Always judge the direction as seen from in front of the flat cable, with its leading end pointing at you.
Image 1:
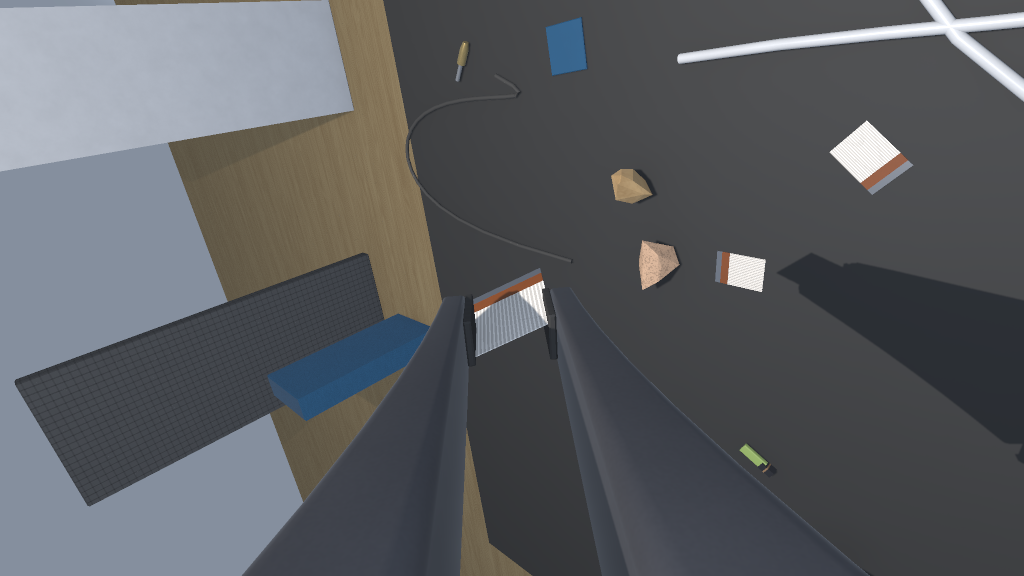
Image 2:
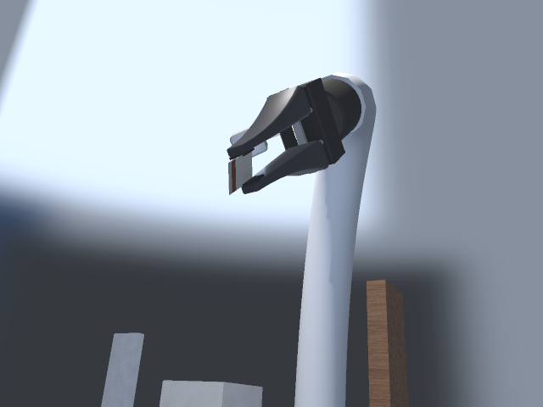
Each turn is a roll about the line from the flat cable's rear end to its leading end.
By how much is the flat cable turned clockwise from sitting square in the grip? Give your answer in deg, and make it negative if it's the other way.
22.6

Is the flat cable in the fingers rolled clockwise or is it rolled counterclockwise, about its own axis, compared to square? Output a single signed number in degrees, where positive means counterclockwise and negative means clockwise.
-22.6

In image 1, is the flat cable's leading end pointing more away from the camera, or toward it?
Away
